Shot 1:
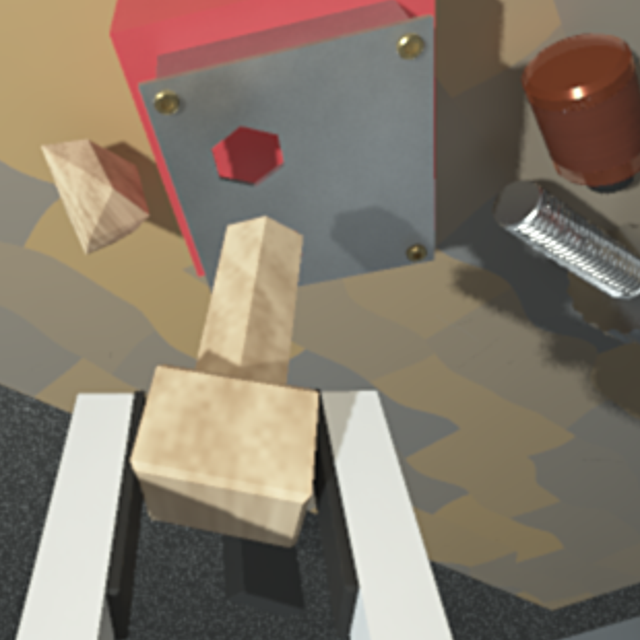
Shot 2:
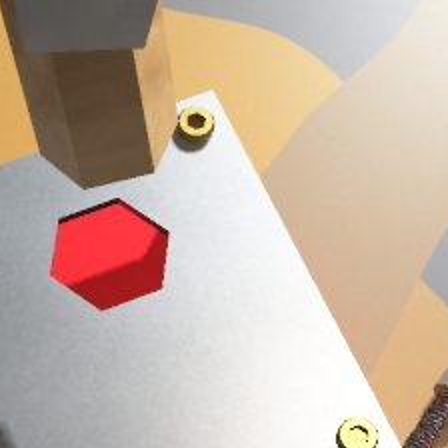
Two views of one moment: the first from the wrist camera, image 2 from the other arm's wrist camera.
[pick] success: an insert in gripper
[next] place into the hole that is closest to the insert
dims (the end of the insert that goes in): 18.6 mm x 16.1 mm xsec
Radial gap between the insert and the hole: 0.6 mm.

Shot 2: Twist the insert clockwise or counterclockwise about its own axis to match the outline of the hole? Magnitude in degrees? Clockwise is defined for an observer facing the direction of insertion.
counterclockwise, 13 degrees
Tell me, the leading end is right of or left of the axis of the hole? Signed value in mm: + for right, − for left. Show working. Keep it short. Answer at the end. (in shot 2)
Leading end at [109, 138], hole at [109, 253]
Gap along the axis ≈ 31.8 mm
Pushed straight in, it lands at [104, 258]
Its miss has a component of 5.7 px left
Scale that way ≈ 6.49 px/mm
Offset = 5.7 / 6.49 = 0.9 mm
Answer: -0.9
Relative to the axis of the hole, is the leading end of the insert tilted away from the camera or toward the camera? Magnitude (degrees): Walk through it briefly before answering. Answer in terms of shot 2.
Leading end at [109, 138]
10 mm back along its center line: [96, 79]
If it were straight, that would be at [111, 91]
The difference has a component of 13.2 px away from the camera
At about 6.78 px/mm, that's 13.2 / 6.78 = 1.9 mm
Its rear end leans asin(1.9 / 10) = 11° that way, so its leading end points toward the camera
Answer: toward, 11 degrees
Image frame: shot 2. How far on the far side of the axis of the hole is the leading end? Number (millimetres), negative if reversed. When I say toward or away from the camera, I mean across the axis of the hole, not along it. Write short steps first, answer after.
Shot 2: leading end at [109, 138], hole at [109, 253]
Shot 1: leading end at [264, 244], hole at [248, 157]
Let g be the gap along the axis, d the offset away from shot 2's camera, and s the offset to the right in shot 2
s ≈ -0.9 mm
In shot 2 it looks 14.9 mm out along the axis: 0.49 g + 0.87 d = 14.9
In shot 1 it looks 19.3 mm out along the axis: 0.58 g - 0.29 d - 0.76 s = 19.3
Solving: g = 31.7 mm, d = -0.7 mm
Answer: -0.7
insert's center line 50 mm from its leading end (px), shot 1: [223, 482]
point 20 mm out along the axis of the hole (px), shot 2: [113, 182]
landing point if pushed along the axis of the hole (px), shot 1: [250, 160]
